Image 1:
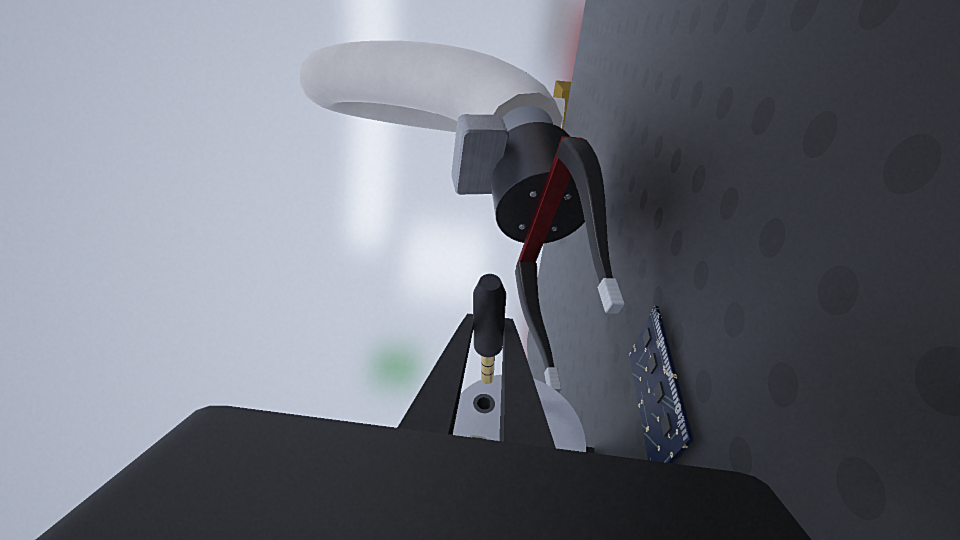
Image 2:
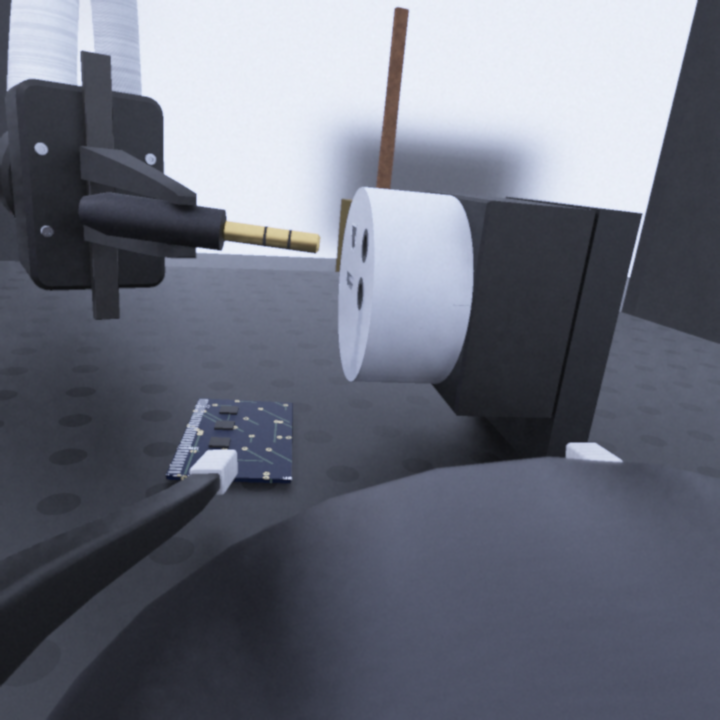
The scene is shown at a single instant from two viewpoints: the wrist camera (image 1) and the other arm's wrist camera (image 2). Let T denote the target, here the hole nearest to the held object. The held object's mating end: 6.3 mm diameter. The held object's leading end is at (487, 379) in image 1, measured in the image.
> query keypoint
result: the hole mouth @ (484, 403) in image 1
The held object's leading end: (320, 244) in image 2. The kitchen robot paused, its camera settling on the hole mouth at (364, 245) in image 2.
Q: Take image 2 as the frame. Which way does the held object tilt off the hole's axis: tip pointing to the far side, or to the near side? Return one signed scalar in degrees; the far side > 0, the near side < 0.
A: -6

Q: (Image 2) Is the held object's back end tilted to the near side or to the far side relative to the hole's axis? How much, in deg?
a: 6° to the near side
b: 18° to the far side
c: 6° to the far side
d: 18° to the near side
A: c

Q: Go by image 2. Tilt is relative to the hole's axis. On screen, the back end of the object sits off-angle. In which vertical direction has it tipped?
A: Up

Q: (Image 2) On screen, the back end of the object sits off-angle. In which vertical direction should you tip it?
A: Down

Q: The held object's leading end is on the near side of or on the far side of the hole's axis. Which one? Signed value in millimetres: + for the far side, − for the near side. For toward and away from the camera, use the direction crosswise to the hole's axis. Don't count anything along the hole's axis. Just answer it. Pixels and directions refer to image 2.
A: -3.9

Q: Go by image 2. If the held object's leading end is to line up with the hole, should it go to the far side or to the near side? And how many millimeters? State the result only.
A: 3.9 mm to the far side
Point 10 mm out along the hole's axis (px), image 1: (485, 392)
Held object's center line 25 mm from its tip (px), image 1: (488, 351)
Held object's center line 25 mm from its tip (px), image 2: (239, 232)
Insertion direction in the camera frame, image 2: [0.98, 0.04, 0.19]
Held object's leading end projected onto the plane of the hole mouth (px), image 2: (367, 247)
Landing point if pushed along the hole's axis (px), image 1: (485, 396)
